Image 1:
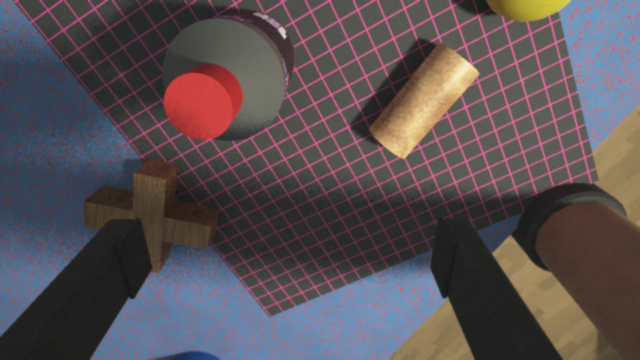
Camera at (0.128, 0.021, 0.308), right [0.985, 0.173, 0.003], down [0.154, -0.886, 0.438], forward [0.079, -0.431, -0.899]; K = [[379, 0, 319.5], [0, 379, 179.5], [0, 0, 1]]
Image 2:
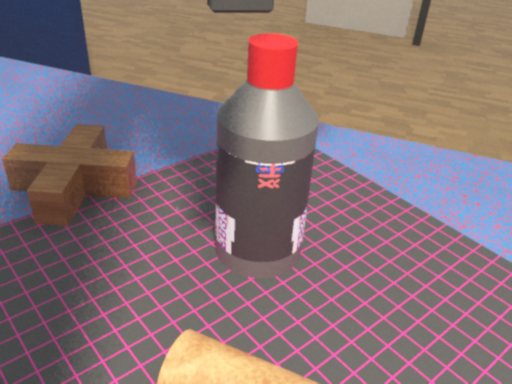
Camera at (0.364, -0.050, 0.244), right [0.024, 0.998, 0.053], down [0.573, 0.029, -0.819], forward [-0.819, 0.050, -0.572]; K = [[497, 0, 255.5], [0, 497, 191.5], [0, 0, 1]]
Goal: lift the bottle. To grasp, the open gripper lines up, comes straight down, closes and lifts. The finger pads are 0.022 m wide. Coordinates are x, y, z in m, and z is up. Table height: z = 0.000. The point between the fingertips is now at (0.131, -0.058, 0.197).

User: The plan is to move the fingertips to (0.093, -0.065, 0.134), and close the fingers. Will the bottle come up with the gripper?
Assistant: No

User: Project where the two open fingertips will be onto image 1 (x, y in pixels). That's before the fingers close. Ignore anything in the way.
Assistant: (121, 169) and (322, 169)

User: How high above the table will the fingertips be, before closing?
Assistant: 0.134 m
